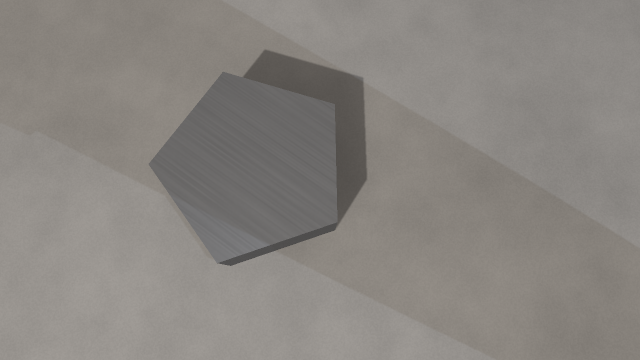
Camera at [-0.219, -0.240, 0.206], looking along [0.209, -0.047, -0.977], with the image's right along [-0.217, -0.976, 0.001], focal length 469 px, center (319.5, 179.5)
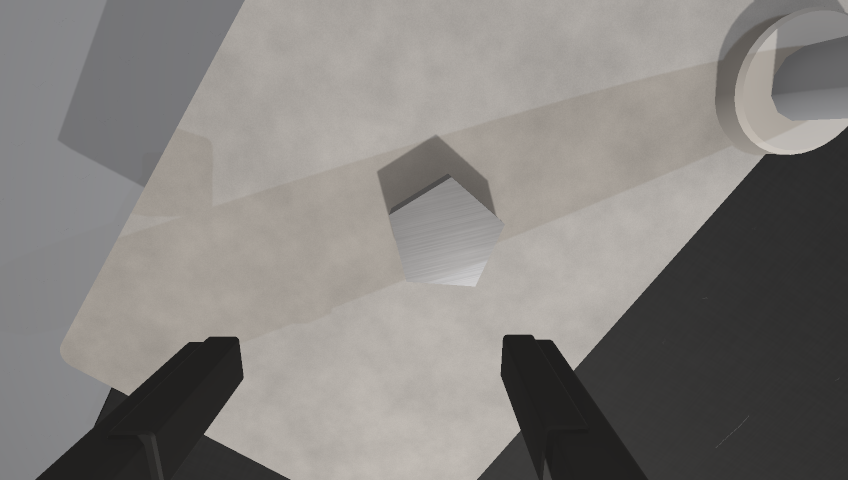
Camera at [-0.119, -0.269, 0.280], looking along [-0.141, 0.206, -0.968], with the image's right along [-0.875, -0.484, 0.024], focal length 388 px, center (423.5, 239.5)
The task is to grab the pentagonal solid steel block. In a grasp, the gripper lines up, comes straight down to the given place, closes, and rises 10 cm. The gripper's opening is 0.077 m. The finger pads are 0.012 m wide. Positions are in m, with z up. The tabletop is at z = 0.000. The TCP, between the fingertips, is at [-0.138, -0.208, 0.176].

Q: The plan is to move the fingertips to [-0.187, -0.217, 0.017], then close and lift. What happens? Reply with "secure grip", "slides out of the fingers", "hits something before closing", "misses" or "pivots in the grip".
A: hits something before closing
